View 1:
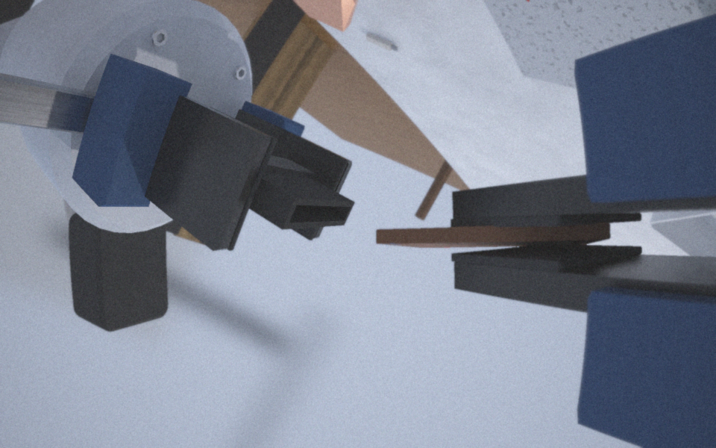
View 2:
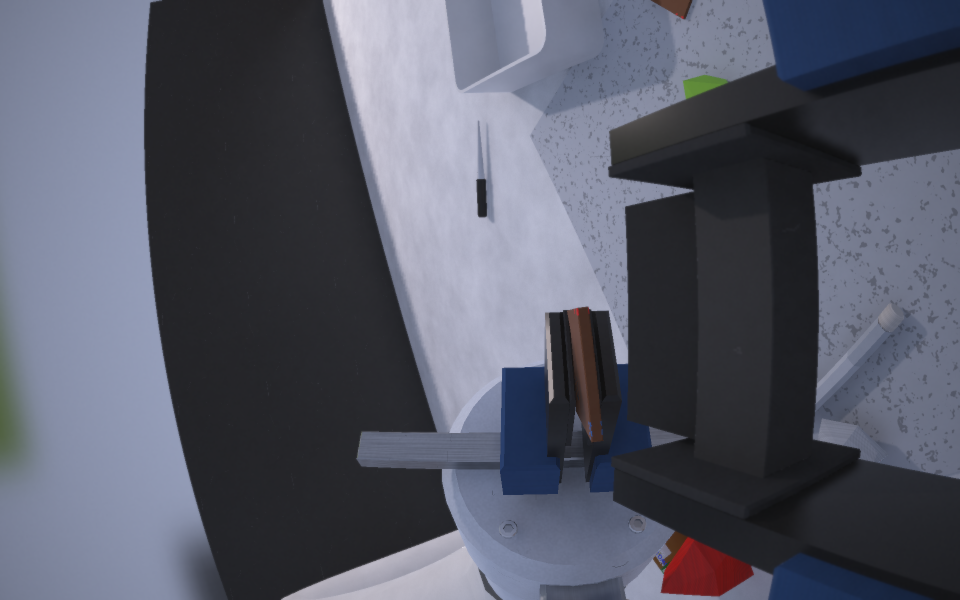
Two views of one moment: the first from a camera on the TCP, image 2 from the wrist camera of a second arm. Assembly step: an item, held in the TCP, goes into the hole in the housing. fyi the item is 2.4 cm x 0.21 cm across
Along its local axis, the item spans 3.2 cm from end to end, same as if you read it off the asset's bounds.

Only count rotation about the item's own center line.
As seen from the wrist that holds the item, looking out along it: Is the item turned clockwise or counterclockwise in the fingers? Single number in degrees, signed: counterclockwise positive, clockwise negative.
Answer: -5
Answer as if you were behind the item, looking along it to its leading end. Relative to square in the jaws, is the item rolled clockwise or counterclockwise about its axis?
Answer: Clockwise
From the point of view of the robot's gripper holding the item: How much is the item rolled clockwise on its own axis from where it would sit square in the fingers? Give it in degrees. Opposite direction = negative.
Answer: 5
